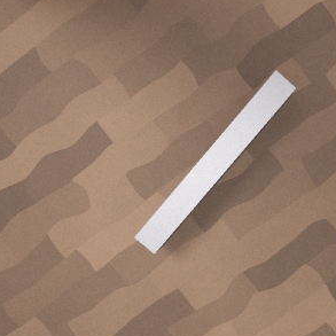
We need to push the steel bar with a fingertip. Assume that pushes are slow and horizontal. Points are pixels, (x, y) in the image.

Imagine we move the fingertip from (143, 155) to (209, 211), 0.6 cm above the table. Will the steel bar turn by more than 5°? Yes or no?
Yes
